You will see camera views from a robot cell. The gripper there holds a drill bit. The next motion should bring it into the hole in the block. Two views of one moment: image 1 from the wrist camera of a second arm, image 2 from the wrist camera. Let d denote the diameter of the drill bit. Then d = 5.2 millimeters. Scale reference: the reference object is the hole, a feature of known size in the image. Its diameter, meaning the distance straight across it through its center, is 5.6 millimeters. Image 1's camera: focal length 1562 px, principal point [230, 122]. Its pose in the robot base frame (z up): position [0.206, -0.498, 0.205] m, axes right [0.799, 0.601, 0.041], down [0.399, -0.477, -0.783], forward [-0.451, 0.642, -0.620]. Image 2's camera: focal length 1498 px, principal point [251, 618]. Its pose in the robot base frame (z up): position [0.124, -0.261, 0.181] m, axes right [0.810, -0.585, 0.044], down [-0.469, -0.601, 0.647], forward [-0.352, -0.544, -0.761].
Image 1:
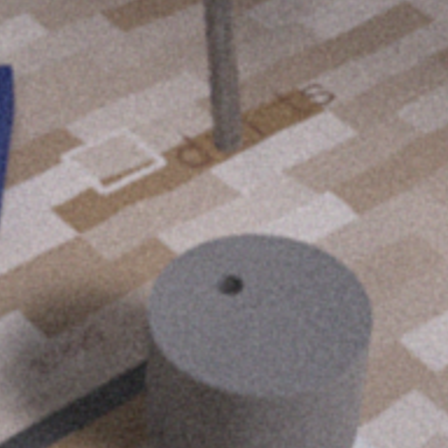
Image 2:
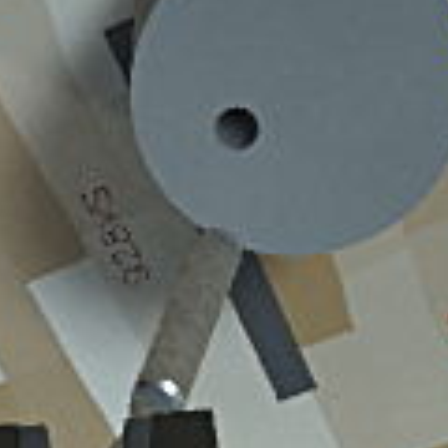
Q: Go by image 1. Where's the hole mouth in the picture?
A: [229, 284]

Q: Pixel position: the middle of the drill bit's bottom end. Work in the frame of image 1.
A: [228, 147]

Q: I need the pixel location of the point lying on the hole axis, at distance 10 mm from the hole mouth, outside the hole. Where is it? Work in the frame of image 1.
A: [231, 245]

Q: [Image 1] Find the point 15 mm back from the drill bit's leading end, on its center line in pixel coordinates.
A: [223, 70]

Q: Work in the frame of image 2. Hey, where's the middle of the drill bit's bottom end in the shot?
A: [219, 247]

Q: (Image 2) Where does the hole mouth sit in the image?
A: [236, 129]

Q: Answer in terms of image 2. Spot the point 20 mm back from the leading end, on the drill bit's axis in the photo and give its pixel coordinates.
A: [180, 345]

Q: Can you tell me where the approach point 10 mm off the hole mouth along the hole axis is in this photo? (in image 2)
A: [239, 162]

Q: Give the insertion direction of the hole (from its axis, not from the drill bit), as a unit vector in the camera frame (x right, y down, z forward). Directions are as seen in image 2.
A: [-0.04, -0.65, 0.76]

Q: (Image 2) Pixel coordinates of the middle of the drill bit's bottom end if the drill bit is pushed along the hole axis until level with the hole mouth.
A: [212, 133]

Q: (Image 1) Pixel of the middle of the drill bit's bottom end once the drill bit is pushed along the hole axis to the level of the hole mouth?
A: [222, 274]

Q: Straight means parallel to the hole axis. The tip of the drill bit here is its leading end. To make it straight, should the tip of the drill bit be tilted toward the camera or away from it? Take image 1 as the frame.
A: The tip should be tilted 11° away from the camera.

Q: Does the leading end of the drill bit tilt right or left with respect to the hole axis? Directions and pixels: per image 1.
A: Right

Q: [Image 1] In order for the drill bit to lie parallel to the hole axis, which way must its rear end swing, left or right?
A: Right

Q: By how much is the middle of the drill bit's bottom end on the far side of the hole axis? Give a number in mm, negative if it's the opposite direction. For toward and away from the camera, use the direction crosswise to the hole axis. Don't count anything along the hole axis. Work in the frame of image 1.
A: 2.7

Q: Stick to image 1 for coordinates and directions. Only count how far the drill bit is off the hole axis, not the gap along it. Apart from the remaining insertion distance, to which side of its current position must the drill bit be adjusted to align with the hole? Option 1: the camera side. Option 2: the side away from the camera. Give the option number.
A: 1

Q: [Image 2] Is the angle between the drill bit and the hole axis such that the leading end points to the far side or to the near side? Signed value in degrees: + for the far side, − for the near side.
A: -1
